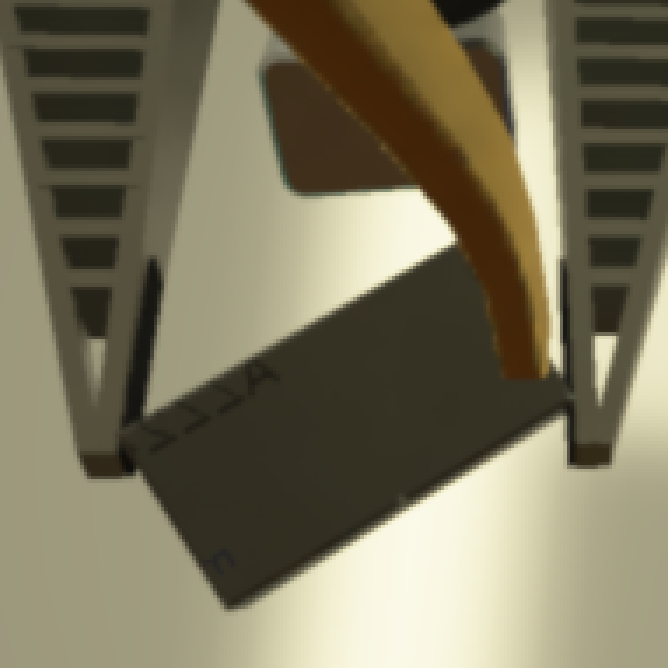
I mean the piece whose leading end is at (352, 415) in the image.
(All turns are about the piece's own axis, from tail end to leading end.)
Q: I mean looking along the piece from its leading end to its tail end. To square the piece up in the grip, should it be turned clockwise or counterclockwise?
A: clockwise
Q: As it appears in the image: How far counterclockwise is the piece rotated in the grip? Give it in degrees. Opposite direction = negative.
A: 30
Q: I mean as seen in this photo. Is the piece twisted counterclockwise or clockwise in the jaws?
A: counterclockwise
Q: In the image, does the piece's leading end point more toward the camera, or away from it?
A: toward
